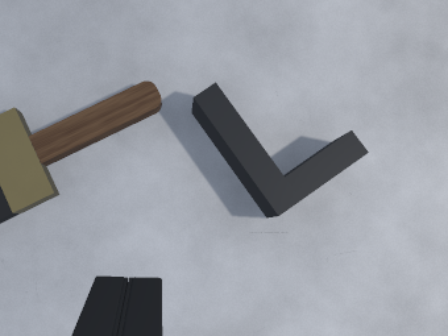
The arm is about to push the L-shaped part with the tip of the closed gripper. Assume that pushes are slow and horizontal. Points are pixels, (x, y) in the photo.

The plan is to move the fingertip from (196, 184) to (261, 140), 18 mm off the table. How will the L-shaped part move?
It slides, and turns clockwise by about 35° (seen from above).
